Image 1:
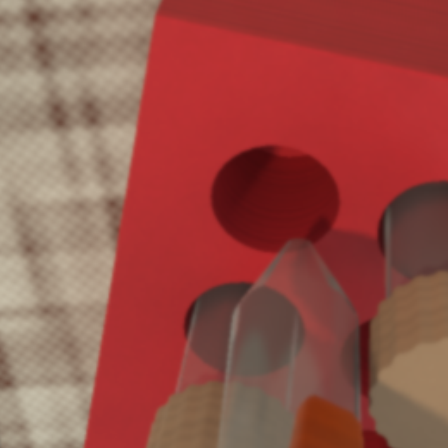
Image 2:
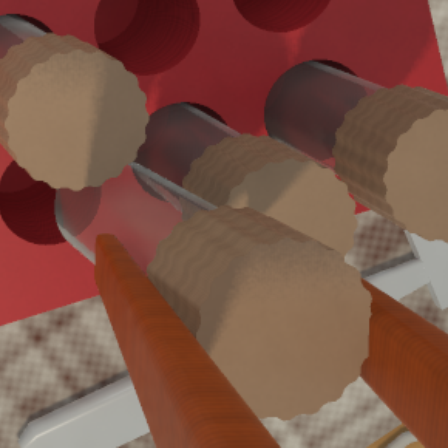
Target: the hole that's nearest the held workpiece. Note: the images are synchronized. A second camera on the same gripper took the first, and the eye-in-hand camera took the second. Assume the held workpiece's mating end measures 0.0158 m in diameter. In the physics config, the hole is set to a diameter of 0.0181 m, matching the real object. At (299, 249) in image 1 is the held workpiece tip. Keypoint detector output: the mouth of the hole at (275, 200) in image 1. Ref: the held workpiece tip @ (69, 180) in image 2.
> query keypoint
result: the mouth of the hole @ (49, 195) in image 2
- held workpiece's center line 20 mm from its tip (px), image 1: (293, 361)
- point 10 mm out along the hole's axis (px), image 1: (268, 243)
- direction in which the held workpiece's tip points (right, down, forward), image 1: [-0.01, -0.52, 0.85]
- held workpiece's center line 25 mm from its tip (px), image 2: (137, 227)
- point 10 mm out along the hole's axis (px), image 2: (68, 216)
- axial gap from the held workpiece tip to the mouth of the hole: 7 mm
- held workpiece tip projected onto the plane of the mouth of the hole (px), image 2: (56, 167)
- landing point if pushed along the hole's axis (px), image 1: (302, 221)

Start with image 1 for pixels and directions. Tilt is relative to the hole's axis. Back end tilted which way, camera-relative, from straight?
Away from the camera.

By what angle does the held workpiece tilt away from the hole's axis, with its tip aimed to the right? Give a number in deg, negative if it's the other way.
-2.6

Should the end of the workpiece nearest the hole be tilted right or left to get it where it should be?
right

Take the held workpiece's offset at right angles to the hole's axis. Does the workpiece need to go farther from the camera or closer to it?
Closer to the camera, by 3 mm.

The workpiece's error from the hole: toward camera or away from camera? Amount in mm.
Away from camera, 3 mm.

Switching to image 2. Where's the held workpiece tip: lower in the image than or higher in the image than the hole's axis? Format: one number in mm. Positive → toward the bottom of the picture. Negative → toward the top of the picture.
-5

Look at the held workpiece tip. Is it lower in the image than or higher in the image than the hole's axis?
higher
